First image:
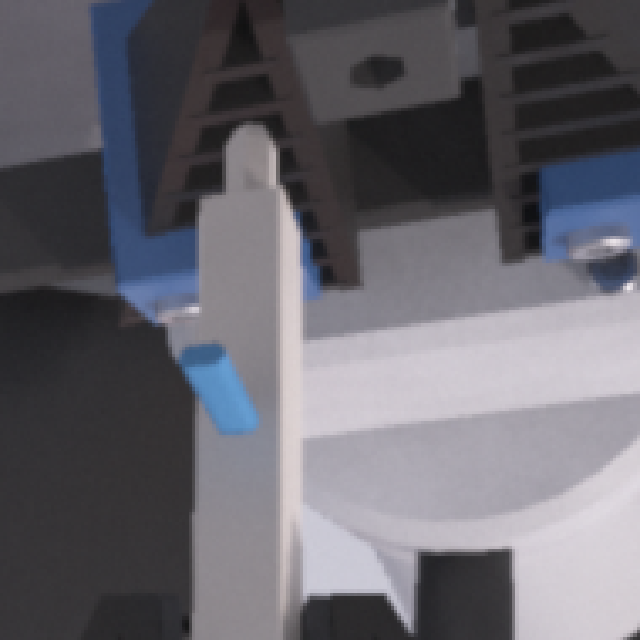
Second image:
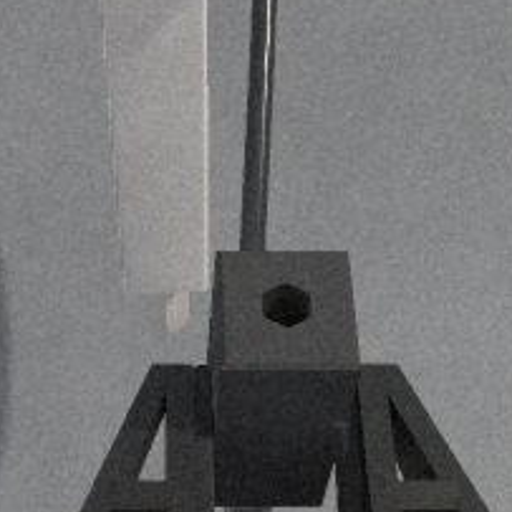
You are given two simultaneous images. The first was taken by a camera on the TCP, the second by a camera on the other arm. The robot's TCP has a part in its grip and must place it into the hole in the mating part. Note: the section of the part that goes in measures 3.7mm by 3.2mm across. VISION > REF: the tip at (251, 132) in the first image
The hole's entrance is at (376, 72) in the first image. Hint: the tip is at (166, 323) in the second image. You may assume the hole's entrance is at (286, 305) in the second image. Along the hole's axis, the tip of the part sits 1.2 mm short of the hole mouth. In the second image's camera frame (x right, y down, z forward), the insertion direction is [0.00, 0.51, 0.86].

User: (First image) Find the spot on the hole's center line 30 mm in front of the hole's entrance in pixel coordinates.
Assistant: (414, 505)
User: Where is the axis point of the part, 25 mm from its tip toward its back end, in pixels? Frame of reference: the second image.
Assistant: (154, 28)
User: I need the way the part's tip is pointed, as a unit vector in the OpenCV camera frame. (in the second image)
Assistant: [0.04, 0.60, 0.80]
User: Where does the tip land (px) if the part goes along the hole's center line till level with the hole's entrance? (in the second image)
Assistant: (166, 332)
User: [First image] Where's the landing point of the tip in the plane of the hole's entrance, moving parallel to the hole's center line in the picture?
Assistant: (250, 117)
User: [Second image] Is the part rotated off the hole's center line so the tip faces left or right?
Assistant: right
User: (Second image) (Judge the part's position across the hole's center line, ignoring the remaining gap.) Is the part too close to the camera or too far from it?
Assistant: Too close
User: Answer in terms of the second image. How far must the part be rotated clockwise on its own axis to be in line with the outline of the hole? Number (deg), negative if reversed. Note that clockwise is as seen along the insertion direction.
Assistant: 2
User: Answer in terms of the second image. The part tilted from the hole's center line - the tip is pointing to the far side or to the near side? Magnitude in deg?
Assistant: near side, 6°
